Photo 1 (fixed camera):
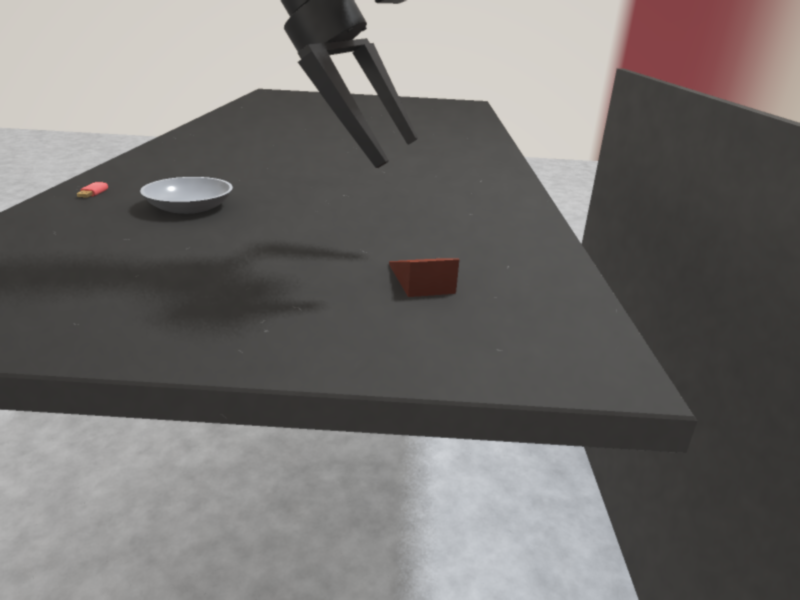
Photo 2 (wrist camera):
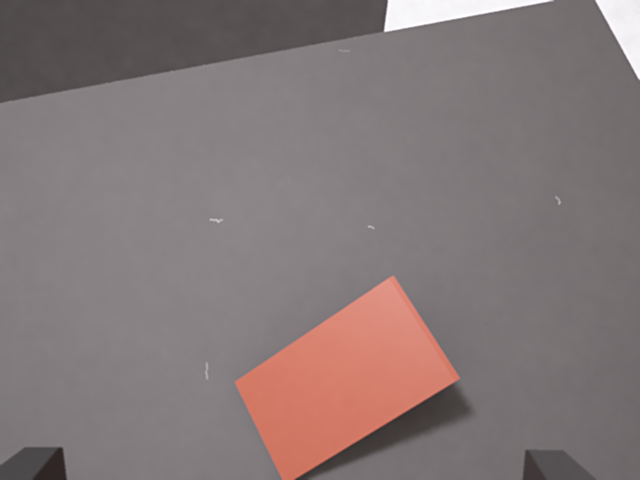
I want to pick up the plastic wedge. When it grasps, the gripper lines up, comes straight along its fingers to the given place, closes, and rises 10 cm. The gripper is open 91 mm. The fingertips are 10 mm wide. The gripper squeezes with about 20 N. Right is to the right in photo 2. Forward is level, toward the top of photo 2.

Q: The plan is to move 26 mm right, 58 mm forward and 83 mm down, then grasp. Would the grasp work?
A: No

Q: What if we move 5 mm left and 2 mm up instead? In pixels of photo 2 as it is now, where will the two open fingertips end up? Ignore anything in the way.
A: (37, 465) and (503, 468)

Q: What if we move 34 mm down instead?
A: (125, 463) and (478, 465)

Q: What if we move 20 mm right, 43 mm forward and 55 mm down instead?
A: (225, 319) and (508, 320)

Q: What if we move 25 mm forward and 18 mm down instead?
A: (116, 355) and (484, 356)

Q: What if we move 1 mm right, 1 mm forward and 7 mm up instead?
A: (56, 461) and (542, 464)
